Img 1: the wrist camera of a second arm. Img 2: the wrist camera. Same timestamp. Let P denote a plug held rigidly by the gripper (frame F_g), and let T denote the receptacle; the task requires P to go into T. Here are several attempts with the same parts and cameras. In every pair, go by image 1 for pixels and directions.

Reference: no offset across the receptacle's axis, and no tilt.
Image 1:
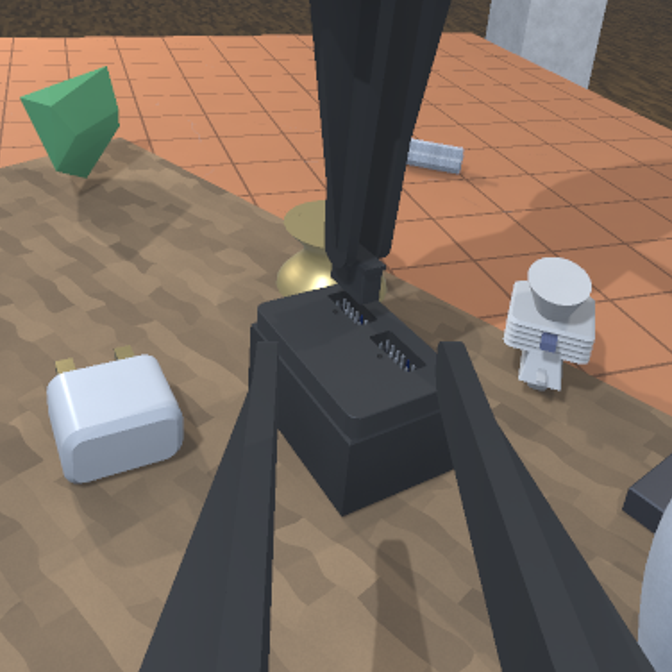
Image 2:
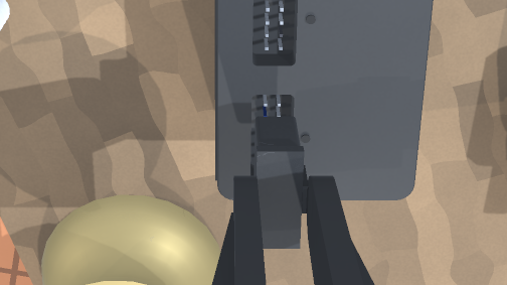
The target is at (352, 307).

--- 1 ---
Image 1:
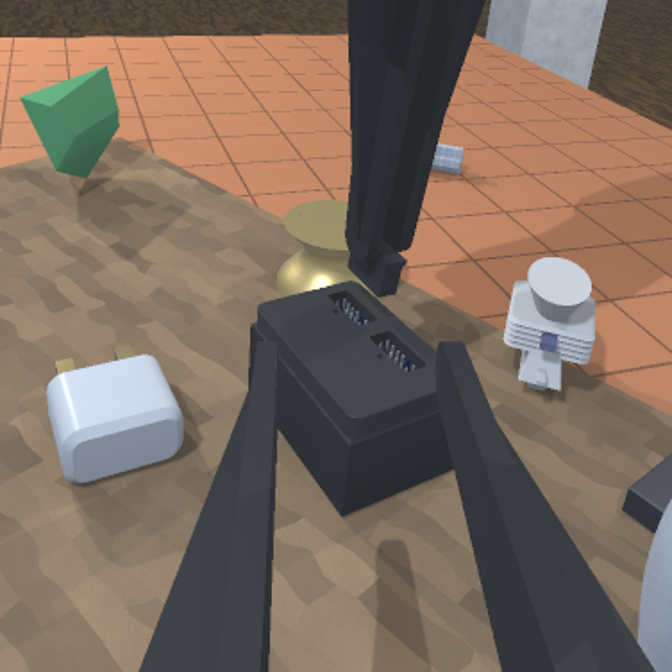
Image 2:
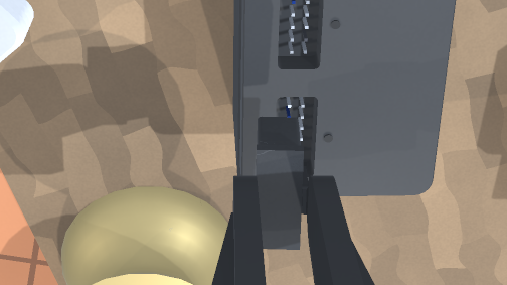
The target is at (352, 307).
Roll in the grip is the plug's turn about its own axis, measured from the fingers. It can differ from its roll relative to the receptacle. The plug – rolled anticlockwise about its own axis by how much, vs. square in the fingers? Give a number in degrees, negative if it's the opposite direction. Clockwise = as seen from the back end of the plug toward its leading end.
0

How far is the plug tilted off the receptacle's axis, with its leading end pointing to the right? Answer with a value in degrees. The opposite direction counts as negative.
-5

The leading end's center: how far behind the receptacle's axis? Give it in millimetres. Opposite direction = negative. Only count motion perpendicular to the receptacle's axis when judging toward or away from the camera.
1

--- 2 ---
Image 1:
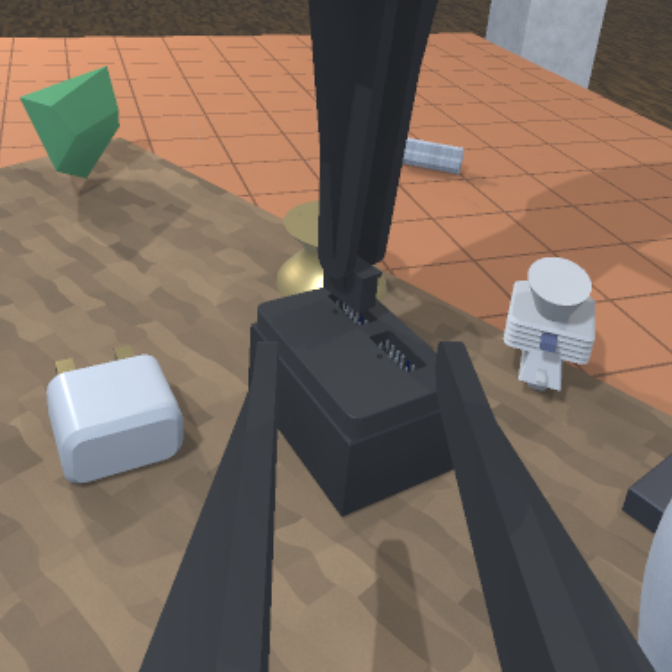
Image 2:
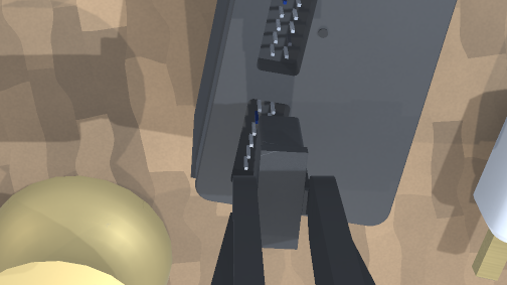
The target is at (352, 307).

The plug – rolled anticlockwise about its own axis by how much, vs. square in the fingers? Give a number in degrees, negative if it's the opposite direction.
-3

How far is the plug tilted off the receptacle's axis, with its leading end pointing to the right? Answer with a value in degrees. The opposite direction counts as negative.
0

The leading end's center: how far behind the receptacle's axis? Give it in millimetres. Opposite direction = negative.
-2

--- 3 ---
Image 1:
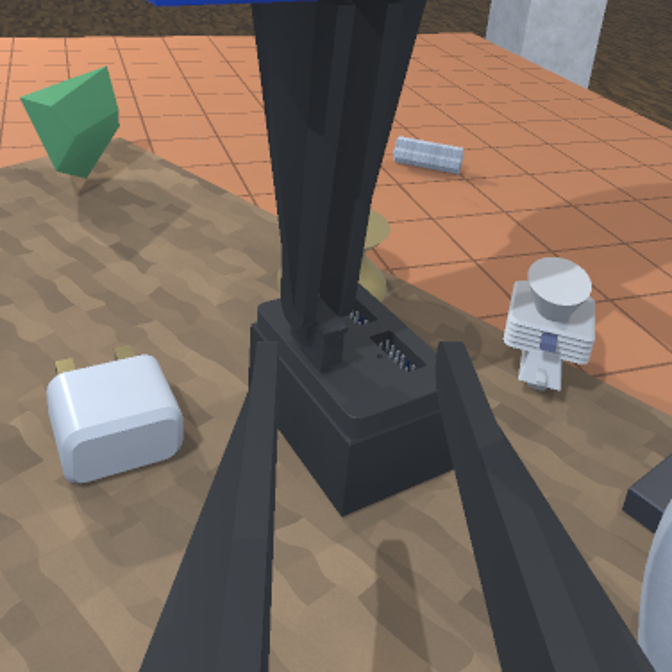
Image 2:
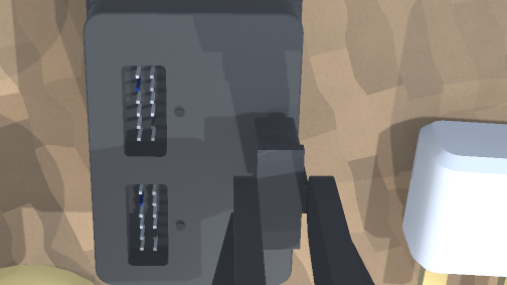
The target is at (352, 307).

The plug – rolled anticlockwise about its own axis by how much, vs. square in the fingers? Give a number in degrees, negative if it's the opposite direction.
0

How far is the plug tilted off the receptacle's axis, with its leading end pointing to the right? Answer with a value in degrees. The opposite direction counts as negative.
0

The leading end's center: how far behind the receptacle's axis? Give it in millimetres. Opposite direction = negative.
-31

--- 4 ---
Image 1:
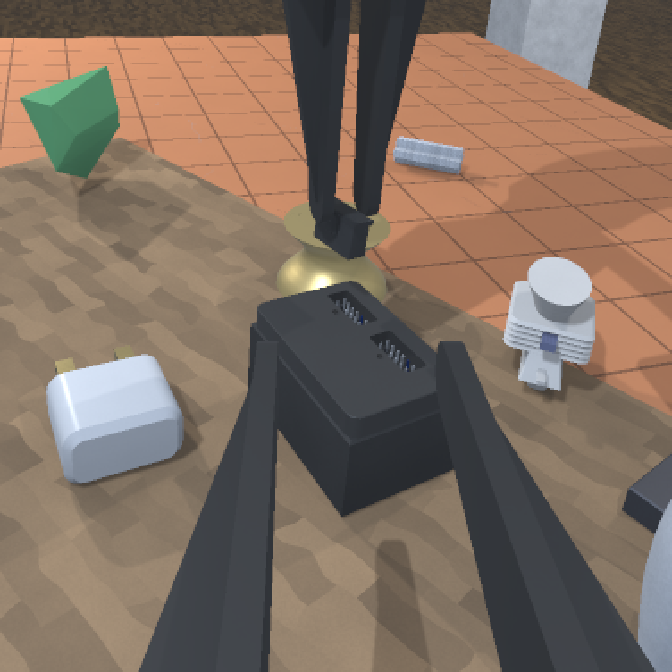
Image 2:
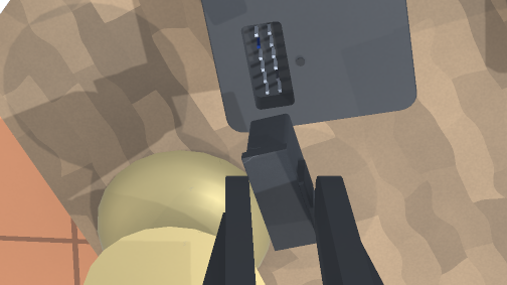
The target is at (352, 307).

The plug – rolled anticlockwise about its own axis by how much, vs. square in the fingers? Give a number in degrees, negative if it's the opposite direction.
18

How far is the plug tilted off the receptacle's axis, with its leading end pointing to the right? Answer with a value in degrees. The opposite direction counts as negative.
-3

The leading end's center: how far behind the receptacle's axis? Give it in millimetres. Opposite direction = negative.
9

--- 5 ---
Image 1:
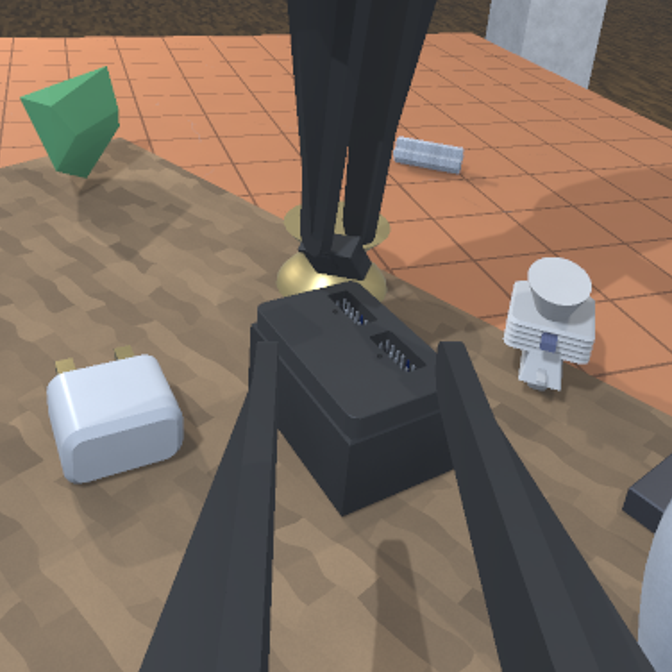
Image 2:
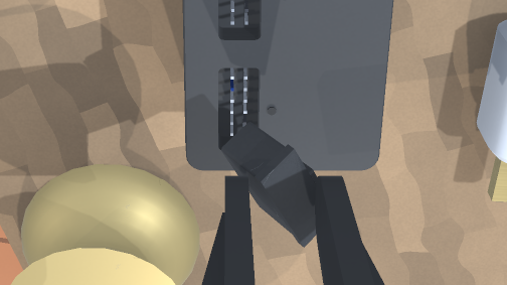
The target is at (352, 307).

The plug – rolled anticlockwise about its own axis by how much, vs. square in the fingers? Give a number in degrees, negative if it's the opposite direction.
30

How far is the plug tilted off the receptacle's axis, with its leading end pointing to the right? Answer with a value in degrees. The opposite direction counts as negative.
25

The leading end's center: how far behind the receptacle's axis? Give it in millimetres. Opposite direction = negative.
1
